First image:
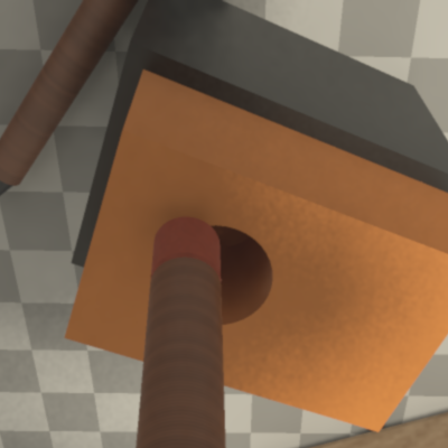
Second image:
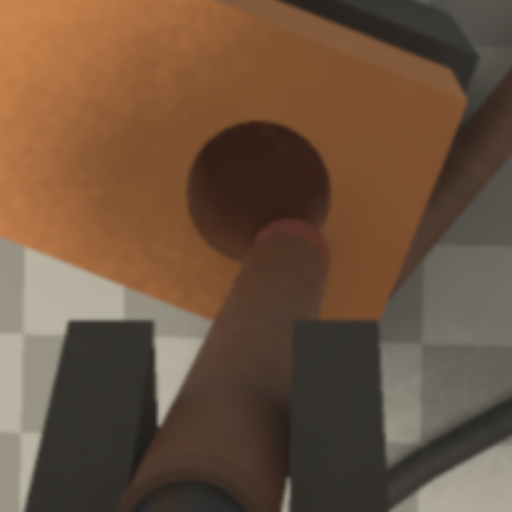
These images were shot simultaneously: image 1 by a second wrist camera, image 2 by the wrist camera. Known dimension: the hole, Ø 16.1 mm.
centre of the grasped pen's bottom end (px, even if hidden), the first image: [187, 241]
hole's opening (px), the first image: [215, 277]
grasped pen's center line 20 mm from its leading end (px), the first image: [184, 339]
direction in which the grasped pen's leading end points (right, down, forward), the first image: [-0.04, -0.71, 0.70]
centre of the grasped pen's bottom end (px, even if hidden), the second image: [290, 257]
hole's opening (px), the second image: [258, 192]
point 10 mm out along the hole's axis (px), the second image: [253, 213]
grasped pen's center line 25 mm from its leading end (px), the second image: [274, 303]
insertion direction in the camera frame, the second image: [0.01, -0.01, 1.00]
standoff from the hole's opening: 2 mm
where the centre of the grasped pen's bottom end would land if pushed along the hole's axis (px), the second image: [291, 252]
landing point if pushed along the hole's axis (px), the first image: [187, 234]

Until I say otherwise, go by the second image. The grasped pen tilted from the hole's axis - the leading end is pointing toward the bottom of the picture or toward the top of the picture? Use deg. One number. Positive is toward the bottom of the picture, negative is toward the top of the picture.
5.0

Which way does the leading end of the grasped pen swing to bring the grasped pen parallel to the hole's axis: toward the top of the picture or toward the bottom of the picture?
up

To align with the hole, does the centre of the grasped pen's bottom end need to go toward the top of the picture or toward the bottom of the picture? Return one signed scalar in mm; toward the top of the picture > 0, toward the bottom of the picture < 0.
7

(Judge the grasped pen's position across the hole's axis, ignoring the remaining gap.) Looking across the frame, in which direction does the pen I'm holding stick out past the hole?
To the right.

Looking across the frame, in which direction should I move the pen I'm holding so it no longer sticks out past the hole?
To the left.

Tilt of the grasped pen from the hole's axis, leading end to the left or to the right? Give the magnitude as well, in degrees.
1.8 degrees right
